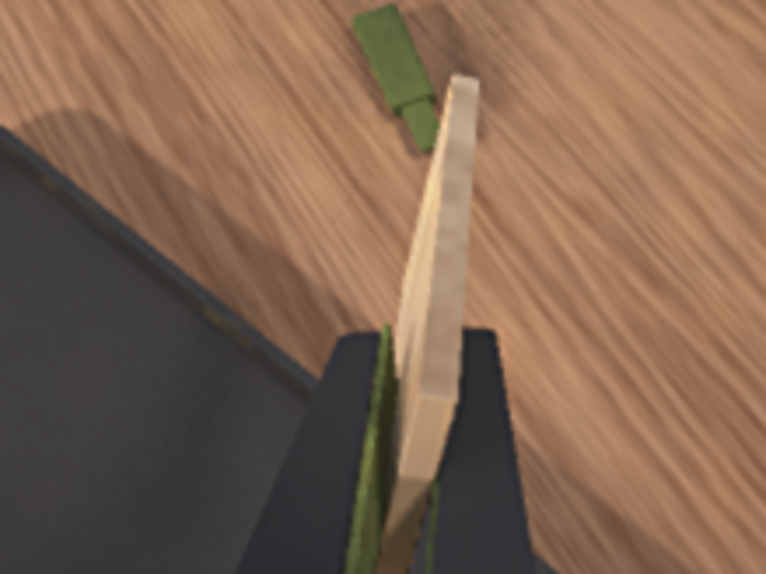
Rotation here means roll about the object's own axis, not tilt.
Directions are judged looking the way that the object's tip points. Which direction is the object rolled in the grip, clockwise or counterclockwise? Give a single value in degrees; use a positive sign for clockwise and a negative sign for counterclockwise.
16
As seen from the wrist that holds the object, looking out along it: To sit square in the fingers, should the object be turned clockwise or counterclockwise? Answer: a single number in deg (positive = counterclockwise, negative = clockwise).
16
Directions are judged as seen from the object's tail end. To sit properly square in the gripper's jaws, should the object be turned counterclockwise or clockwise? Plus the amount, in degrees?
16° counterclockwise
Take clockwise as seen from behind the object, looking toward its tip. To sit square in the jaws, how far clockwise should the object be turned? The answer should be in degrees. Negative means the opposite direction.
-16
